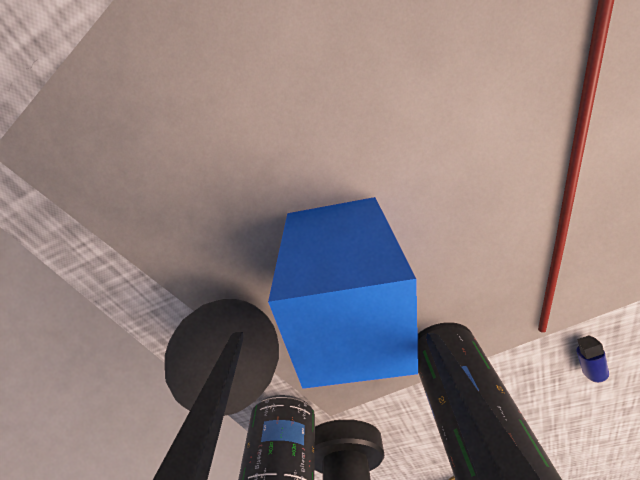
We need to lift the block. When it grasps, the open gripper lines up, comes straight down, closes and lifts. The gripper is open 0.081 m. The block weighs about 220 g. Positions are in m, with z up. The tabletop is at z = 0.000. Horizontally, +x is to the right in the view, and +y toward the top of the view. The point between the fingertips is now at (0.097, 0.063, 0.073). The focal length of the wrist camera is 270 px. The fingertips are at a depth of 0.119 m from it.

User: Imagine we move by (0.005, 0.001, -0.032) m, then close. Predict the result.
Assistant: It's held firmly, and lifts cleanly.

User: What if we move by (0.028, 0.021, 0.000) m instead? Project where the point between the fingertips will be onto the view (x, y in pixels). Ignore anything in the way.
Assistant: (405, 298)

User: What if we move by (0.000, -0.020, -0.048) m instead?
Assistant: (330, 294)

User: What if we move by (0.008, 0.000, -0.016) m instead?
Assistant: (350, 309)

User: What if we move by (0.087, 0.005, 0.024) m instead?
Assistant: (581, 376)
